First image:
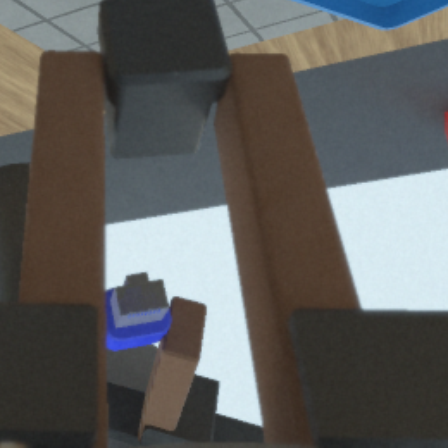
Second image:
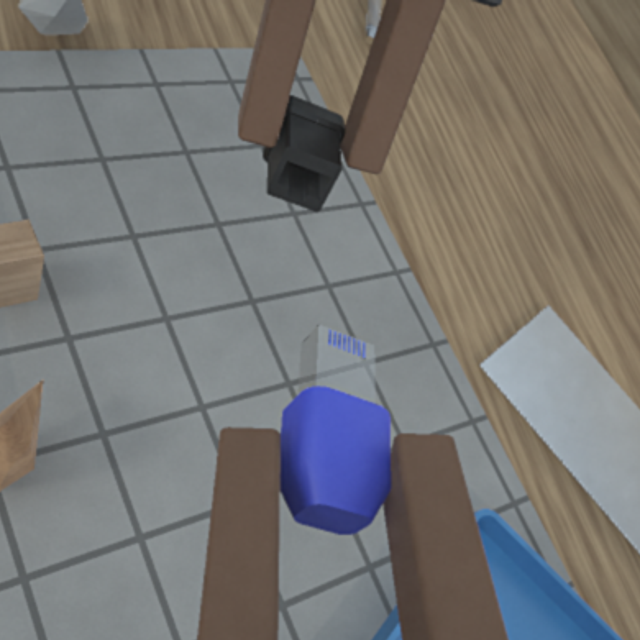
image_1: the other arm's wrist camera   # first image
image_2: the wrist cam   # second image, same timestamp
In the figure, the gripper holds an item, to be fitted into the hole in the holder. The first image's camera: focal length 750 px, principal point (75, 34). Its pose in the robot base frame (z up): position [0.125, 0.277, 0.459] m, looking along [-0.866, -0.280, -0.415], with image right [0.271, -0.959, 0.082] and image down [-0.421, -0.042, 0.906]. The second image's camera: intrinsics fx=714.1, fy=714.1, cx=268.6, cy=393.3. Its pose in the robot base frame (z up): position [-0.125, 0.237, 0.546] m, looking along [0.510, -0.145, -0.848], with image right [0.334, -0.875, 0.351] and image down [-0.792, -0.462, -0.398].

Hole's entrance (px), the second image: (303, 180)
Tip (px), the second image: (337, 343)
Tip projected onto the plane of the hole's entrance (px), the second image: (327, 158)
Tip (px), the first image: (142, 296)
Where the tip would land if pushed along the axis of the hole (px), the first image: (174, 157)

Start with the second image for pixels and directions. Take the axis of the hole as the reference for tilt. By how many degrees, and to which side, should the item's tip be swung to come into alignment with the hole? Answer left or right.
3 degrees, left

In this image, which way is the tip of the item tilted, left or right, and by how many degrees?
Right, 3 degrees
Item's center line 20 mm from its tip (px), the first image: (133, 314)
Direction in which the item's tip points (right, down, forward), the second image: [0.08, -0.83, 0.56]
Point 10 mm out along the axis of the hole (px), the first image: (144, 149)

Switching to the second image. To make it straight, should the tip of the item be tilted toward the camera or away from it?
The tip should be tilted 7° away from the camera.
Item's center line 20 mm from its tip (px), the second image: (335, 437)
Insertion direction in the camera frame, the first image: [0.02, -0.64, -0.77]
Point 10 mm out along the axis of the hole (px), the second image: (304, 203)

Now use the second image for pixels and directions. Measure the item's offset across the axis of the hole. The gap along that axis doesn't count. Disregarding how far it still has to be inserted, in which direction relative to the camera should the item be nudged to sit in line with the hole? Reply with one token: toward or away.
away
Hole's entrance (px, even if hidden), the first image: (149, 119)

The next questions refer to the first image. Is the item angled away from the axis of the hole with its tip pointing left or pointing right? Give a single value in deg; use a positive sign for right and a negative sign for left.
3

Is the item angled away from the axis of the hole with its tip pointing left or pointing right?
Right
